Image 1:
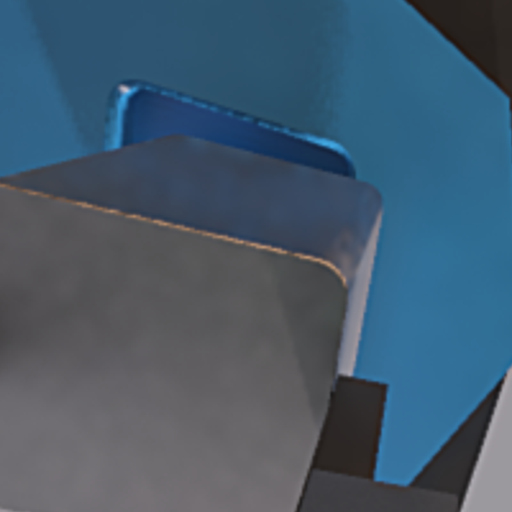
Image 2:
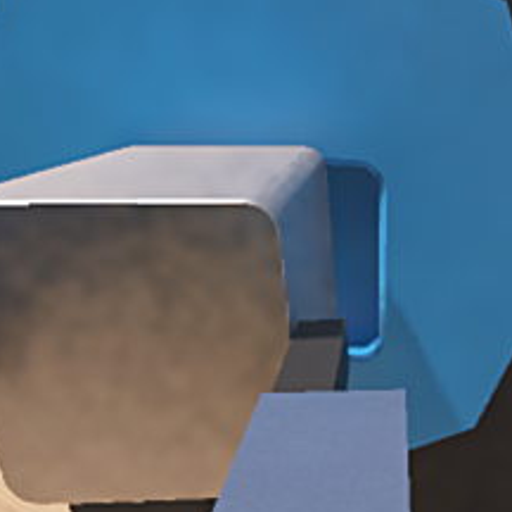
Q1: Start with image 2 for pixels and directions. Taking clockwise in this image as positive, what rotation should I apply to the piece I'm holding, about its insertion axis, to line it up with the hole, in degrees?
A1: +3°

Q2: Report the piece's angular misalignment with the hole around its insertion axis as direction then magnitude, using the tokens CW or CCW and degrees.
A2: CCW 3

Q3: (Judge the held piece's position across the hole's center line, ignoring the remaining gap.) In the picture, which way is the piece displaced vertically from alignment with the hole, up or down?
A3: Up

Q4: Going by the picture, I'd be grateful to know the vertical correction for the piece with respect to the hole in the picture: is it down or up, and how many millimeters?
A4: Down, 5.7 mm

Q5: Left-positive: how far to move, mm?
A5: -12.7 mm

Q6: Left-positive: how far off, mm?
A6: 12.7 mm
